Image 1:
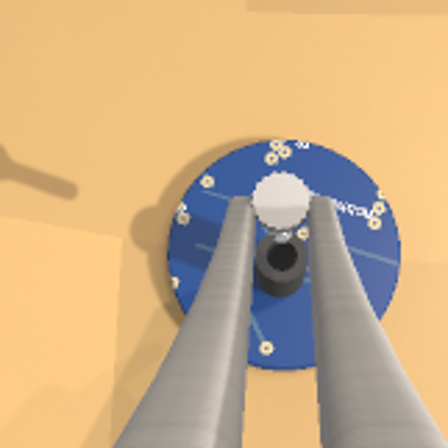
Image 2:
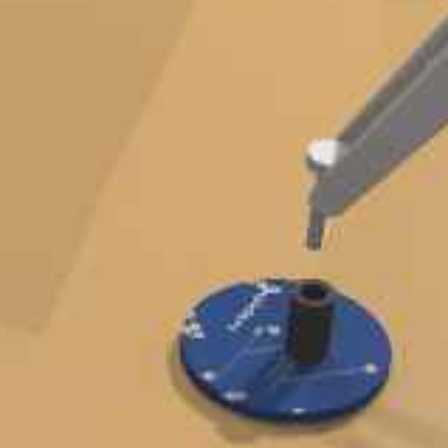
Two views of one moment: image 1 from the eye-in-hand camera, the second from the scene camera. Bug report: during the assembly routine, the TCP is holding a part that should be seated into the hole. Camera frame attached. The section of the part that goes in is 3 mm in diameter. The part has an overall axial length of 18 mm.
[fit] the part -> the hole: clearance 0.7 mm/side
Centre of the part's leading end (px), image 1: (281, 232)
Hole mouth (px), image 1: (281, 255)
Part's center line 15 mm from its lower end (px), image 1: (281, 206)
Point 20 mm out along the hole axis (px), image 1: (284, 220)
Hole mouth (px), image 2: (313, 292)
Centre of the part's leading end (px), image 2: (313, 245)
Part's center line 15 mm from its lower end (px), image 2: (326, 170)
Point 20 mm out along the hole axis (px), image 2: (327, 193)
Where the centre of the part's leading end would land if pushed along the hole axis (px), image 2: (307, 292)
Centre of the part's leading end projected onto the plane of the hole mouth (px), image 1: (280, 248)

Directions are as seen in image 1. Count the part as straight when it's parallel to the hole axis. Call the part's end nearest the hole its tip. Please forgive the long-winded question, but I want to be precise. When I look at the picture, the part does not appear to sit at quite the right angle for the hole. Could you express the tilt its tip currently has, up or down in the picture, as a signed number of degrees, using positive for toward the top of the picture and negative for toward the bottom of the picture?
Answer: +2°

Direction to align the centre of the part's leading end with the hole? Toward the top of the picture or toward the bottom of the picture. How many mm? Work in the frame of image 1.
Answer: Down, 1.0 mm

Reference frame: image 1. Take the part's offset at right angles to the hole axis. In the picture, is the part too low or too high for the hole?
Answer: It's too high in the picture.

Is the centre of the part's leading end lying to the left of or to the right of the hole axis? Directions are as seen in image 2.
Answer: Left
